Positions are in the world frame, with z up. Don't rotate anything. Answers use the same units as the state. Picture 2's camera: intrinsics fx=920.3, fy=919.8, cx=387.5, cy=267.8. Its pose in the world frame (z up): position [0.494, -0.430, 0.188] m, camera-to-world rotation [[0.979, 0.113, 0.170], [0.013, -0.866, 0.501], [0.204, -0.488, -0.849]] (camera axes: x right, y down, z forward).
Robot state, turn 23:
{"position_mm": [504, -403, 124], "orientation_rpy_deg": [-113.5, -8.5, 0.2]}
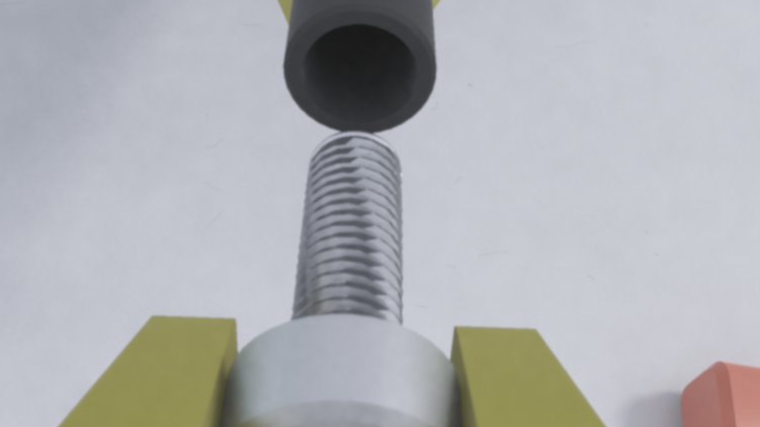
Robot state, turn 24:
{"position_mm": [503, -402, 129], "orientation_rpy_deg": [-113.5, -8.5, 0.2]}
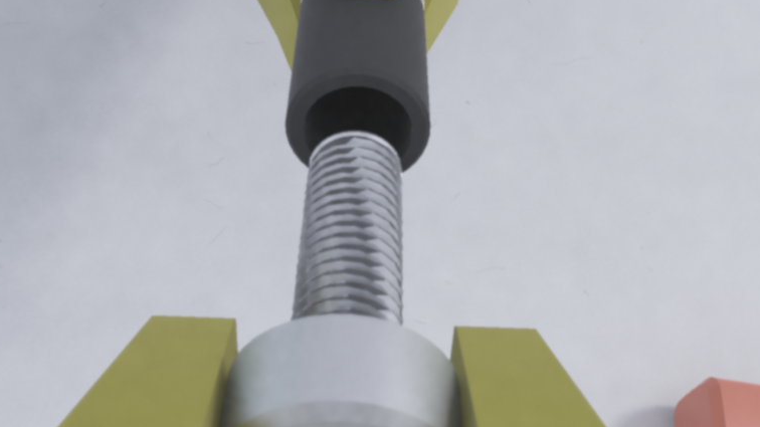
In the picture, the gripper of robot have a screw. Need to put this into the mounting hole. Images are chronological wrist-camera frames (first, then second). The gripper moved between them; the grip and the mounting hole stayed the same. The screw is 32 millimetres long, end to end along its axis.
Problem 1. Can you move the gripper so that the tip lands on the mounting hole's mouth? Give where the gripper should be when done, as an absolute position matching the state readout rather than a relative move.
[503, -400, 131]
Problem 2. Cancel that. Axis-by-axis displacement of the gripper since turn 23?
[-1, 1, 5]
